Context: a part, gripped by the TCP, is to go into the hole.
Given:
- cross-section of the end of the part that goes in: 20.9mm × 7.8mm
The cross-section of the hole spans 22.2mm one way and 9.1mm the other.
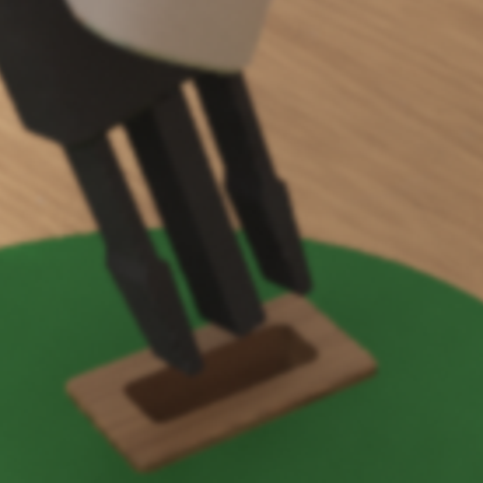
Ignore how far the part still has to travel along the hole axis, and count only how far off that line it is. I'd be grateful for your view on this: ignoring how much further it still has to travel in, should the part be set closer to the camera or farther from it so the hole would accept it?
closer

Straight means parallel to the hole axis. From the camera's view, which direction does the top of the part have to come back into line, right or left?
Right

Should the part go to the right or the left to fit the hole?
It should go to the left.

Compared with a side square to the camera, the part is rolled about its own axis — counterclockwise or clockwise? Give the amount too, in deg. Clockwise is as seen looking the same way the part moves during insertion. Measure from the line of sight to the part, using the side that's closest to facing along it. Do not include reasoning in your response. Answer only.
27° counterclockwise

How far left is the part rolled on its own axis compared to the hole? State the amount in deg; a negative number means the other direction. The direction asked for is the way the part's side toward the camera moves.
-8

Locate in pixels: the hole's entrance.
(222, 371)

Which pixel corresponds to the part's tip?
(234, 322)

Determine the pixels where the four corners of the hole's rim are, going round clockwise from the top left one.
(117, 386), (284, 319), (325, 356), (156, 427)

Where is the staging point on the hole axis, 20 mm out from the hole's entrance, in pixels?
(197, 209)

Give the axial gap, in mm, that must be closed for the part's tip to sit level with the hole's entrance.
3.2 mm

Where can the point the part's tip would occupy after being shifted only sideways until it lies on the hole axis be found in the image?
(218, 347)

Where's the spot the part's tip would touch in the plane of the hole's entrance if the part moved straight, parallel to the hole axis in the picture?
(238, 346)
